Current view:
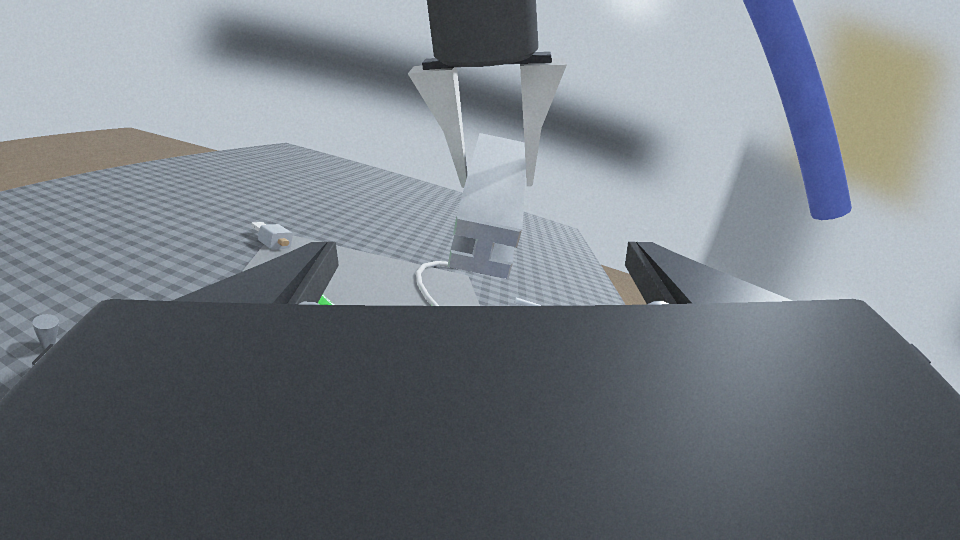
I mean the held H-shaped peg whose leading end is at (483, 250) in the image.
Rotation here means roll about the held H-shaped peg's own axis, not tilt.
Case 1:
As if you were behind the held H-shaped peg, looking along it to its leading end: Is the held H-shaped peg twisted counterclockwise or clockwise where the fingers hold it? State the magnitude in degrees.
15.1 degrees counterclockwise
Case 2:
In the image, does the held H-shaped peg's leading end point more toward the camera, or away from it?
Toward
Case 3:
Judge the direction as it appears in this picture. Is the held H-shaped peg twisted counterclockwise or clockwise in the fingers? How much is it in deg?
15.1 degrees clockwise
